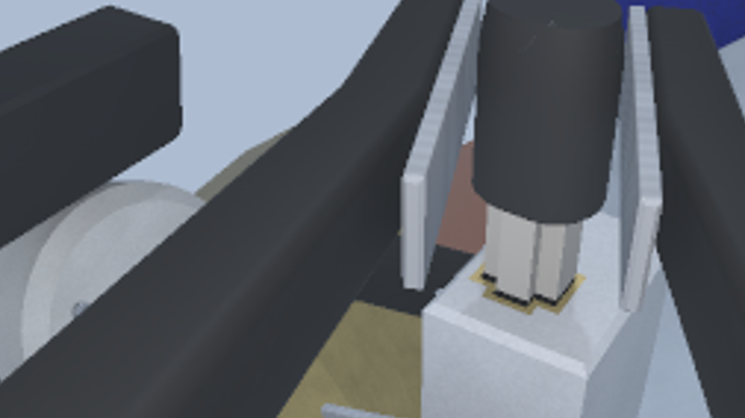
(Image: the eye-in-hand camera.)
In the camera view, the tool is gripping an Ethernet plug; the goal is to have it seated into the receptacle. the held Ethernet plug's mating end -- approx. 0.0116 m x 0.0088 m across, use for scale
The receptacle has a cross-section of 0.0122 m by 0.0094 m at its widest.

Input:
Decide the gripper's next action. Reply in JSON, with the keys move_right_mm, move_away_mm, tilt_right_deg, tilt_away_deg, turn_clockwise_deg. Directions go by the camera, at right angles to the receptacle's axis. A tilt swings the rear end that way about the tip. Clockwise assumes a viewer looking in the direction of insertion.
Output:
{"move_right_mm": -0.2, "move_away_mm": 0.1, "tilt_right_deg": 0, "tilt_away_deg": 0, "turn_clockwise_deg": 0}
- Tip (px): (530, 274)
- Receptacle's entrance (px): (528, 278)
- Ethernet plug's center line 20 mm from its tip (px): (541, 159)
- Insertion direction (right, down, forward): [-0.02, 0.91, 0.42]
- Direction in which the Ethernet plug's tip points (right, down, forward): [-0.02, 0.91, 0.42]
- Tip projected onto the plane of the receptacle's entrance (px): (529, 278)
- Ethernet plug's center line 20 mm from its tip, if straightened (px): (540, 159)
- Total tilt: 0°
